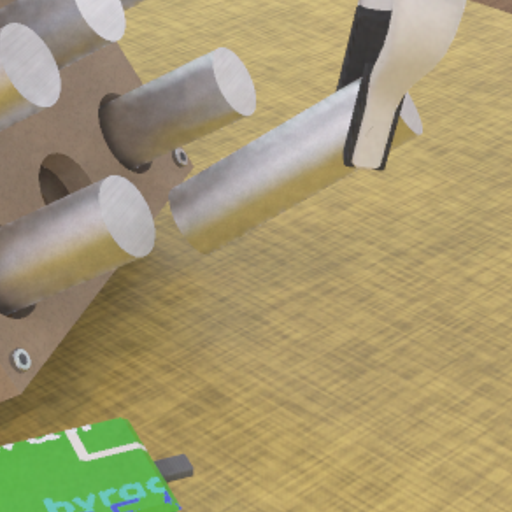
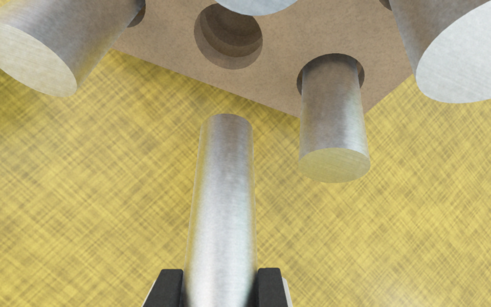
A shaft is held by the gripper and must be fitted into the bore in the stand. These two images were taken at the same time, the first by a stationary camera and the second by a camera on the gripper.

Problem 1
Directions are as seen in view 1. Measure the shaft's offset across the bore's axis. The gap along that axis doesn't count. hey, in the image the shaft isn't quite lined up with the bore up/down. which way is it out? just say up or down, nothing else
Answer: down

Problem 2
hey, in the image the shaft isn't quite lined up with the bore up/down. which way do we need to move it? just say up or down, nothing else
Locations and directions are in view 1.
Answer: up

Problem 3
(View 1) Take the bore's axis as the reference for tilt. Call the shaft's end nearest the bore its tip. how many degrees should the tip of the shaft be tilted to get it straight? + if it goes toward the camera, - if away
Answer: -8°

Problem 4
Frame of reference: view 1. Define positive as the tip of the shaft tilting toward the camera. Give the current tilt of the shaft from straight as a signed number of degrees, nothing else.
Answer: 8

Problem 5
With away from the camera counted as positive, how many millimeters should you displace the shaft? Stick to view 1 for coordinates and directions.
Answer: -14.8 mm

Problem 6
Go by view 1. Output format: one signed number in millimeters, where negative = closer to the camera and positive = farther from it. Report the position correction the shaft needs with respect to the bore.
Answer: -14.8

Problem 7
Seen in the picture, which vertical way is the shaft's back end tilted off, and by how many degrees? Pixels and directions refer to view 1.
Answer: Up, 6°

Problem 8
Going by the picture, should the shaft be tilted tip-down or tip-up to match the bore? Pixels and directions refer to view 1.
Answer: tip-up
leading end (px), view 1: x=191, y=221
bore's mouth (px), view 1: x=70, y=196
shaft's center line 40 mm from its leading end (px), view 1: x=322, y=145
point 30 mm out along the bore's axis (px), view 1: x=165, y=152
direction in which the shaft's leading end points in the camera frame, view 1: [-0.83, 0.45, 0.33]
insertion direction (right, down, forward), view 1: [-0.83, 0.33, 0.45]
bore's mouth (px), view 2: x=228, y=40
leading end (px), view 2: x=226, y=131
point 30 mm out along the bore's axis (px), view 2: x=205, y=104
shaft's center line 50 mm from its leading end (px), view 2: x=220, y=285
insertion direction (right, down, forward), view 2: [0.16, -0.83, 0.54]
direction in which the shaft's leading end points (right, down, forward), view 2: [-0.01, -0.83, 0.56]
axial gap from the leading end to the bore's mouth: 20.1 mm
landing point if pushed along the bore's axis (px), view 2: x=236, y=93
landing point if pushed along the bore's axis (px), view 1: x=129, y=248
